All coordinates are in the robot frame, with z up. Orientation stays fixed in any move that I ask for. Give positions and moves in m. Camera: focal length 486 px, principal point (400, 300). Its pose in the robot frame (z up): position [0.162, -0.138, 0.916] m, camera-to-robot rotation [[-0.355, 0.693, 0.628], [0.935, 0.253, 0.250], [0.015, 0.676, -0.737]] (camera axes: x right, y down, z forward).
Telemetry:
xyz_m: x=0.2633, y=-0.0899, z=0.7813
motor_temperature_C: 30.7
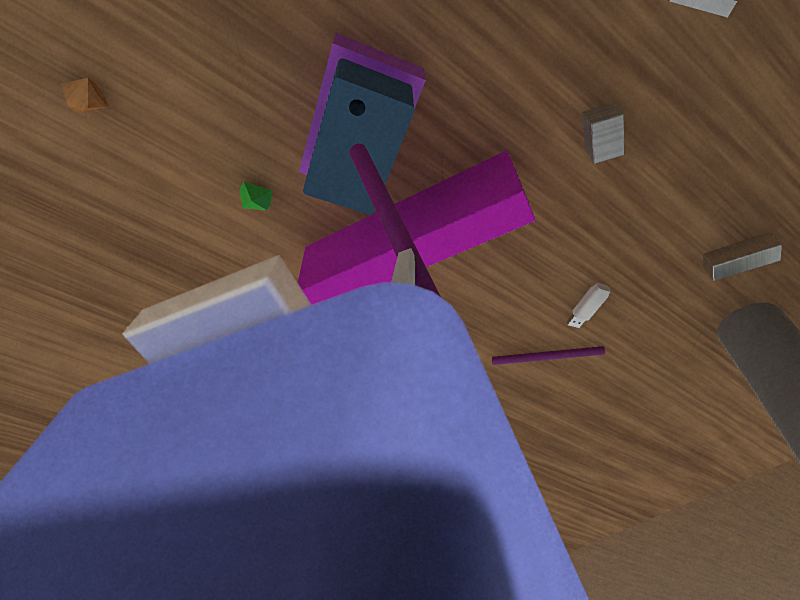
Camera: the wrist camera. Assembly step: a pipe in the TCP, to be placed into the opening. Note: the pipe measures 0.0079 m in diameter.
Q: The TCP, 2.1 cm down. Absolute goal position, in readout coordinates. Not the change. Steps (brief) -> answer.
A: Now at x=0.2633, y=-0.0899, z=0.7813
Move by x=0.0000, y=0.0000, z=-0.0210
x: 0.2633 + 0.0000 = 0.2633
y: -0.0899 + 0.0000 = -0.0899
z: 0.7813 - 0.0210 = 0.7603
Answer: x=0.2633, y=-0.0899, z=0.7603

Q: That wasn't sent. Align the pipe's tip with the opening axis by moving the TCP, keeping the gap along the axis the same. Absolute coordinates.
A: x=0.2620, y=-0.0930, z=0.7813

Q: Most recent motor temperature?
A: 30.7 C
